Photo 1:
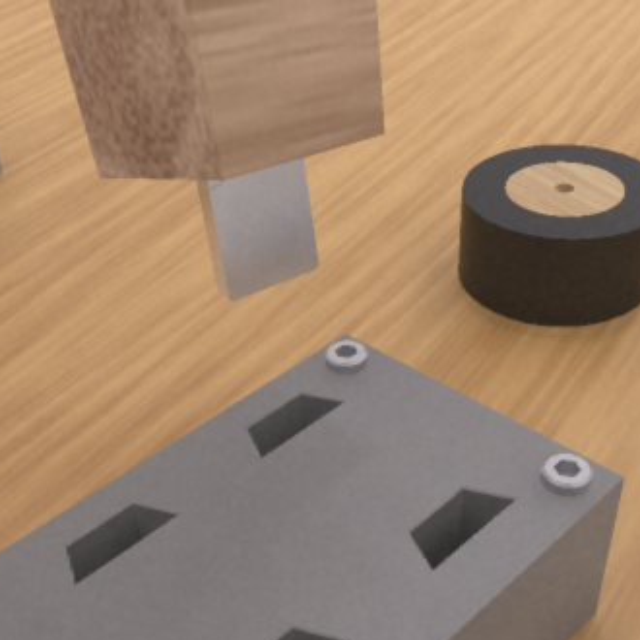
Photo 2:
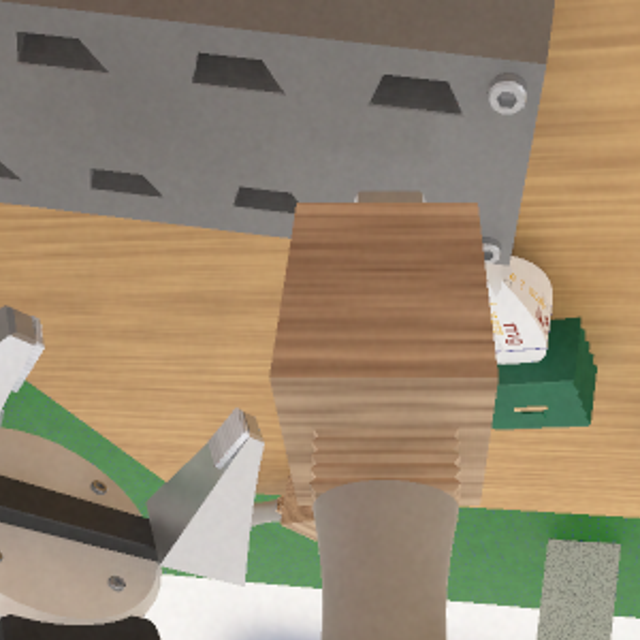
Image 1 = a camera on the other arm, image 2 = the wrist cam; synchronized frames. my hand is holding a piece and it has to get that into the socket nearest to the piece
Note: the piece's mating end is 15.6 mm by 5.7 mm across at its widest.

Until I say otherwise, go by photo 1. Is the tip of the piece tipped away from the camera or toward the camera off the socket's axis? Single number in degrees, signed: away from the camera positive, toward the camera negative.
-17

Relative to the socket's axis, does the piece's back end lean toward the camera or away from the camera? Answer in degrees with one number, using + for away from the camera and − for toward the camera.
17

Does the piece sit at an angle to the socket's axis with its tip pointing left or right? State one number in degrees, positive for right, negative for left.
4
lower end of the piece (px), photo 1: (262, 283)
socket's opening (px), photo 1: (288, 418)
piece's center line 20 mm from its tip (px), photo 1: (234, 124)
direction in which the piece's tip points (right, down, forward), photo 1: [0.15, 0.90, 0.42]
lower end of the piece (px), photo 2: (390, 206)
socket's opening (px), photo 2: (415, 95)
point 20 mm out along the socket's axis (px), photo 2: (398, 198)
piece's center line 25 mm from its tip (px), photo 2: (388, 318)
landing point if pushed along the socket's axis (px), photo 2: (409, 86)
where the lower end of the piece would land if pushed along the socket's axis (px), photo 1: (276, 417)

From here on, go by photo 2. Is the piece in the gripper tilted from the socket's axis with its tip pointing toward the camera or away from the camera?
away

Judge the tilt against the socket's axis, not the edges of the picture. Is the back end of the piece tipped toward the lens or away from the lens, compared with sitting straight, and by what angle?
Toward the lens, 17°
